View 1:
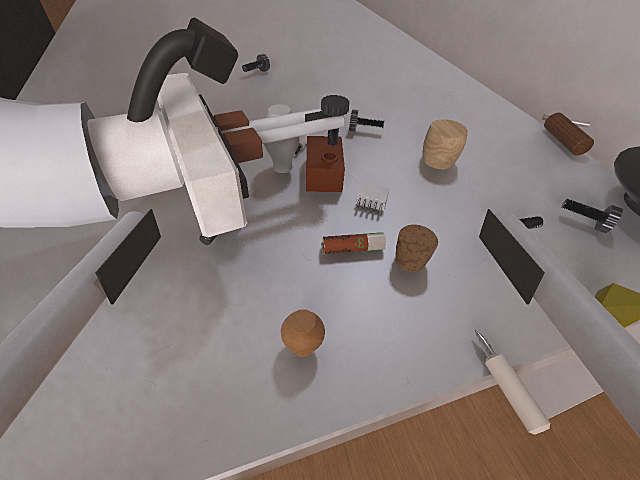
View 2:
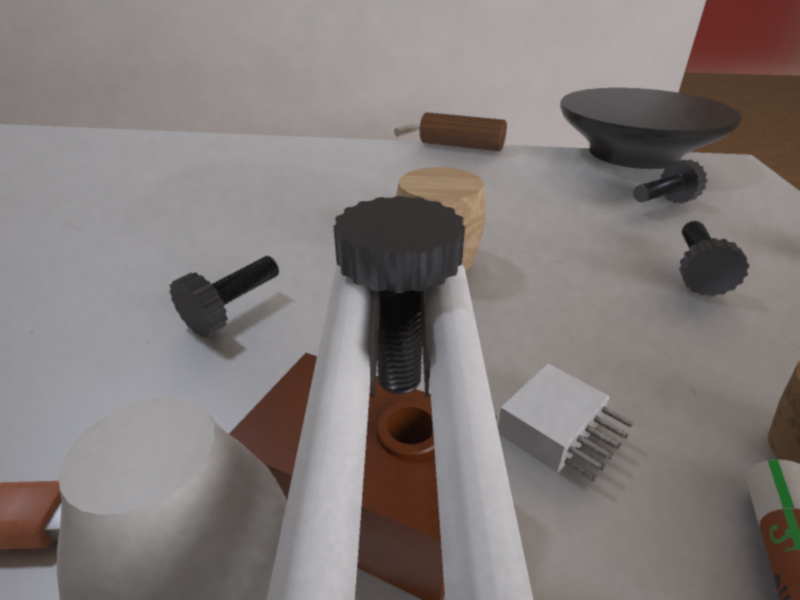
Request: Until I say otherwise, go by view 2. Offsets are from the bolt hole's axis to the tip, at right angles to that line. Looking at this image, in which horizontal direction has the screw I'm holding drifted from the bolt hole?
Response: To the left.

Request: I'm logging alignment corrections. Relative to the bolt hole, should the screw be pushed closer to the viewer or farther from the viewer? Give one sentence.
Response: It should be pushed closer to the viewer.

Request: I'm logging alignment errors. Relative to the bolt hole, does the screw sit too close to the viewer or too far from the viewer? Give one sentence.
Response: It sits too far from the viewer.
